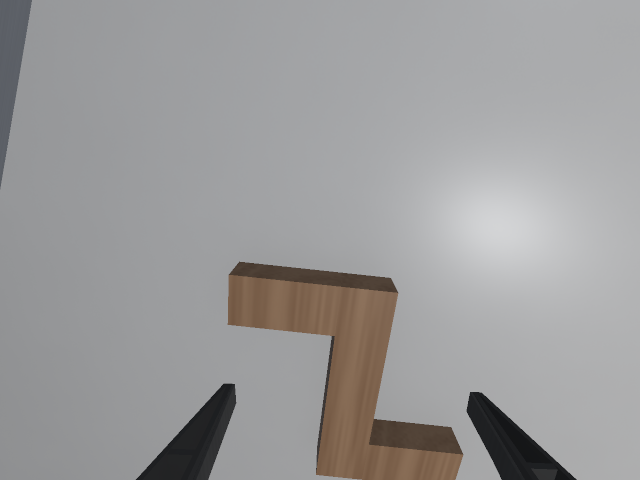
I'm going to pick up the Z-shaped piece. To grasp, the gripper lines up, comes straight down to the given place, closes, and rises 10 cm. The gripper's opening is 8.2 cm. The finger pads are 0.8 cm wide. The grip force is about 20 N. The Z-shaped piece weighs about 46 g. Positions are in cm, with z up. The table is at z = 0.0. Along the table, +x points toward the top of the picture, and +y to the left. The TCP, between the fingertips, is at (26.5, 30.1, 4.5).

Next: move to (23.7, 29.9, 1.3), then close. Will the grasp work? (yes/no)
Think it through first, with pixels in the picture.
Open fingertips: (263, 390) and (434, 396)
Their height above the table: 1.3 cm
Way in: clear.
The fingers overlap it by 0.3 cm from their tips.
Width at the pads: 2.4 cm
Once gripped, the pads press on it about 5° from head-on.
Weight: about 46 g
Center of mass: (351, 381), 0.3 cm horizontally from the middle of where it's gripped
The pads can hold that.
Answer: yes

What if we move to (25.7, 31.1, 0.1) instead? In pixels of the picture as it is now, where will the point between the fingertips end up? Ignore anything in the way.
(323, 342)

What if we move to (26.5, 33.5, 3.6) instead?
(259, 378)

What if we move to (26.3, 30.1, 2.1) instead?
(345, 358)
